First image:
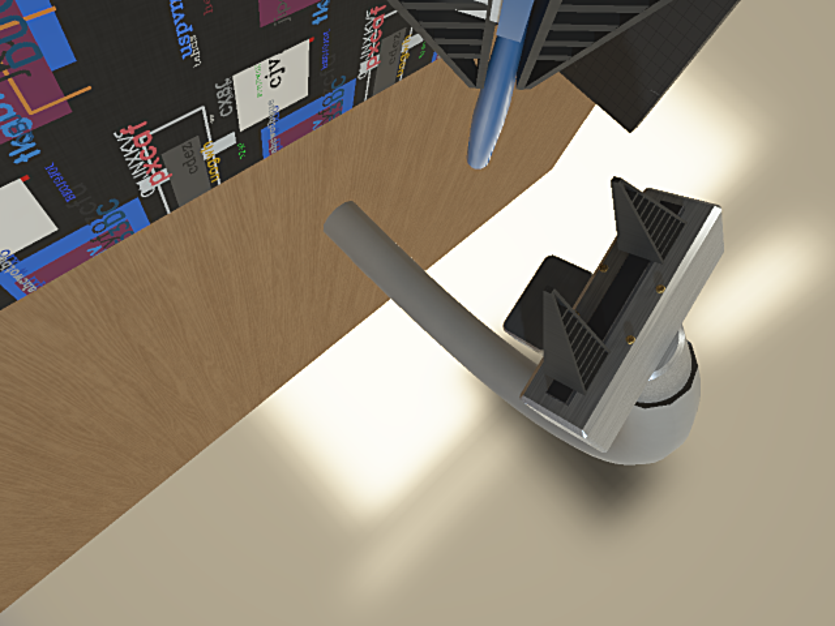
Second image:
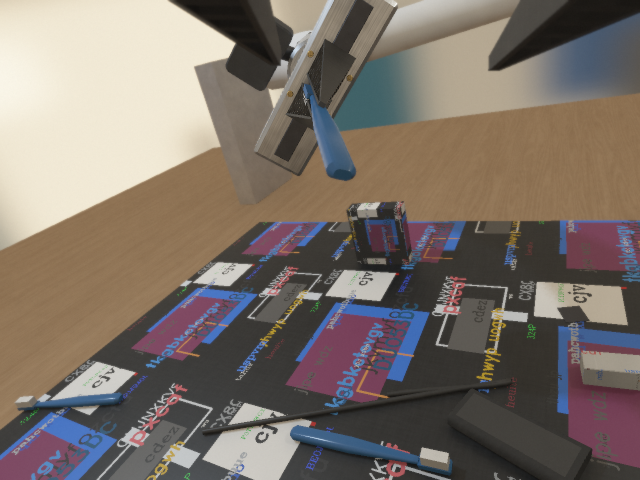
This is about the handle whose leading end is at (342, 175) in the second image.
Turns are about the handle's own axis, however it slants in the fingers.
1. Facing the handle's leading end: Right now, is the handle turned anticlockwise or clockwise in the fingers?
Anticlockwise
